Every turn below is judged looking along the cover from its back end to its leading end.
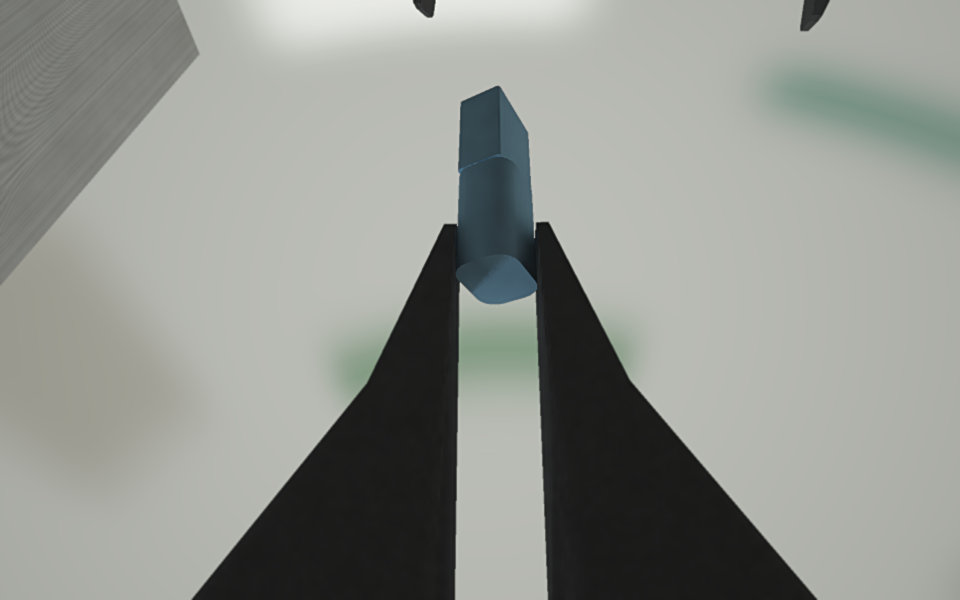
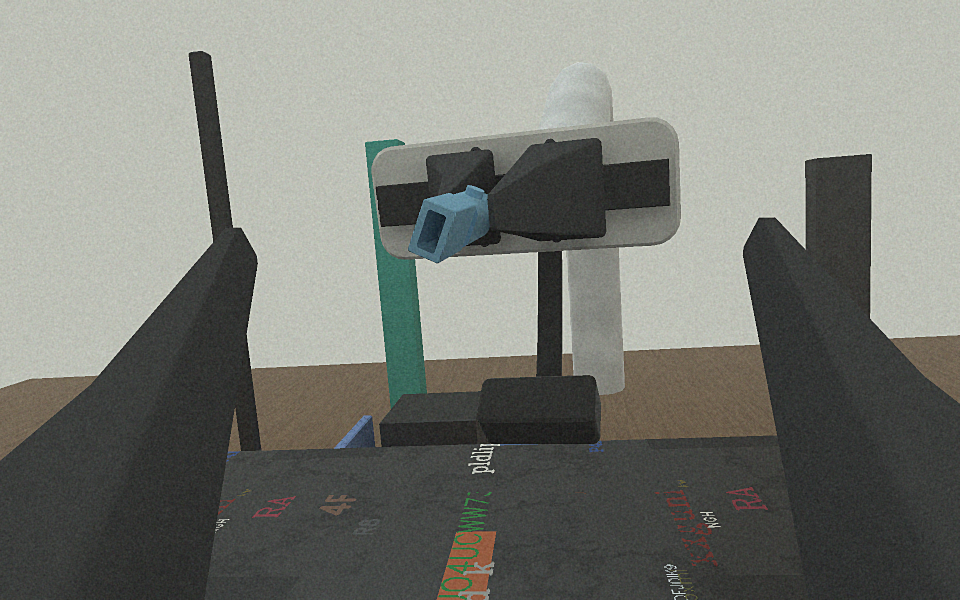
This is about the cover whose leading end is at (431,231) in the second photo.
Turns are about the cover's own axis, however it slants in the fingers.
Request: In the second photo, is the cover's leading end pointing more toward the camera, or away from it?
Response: Toward

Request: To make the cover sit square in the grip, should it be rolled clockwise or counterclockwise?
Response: Clockwise

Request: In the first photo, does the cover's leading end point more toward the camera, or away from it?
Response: Away
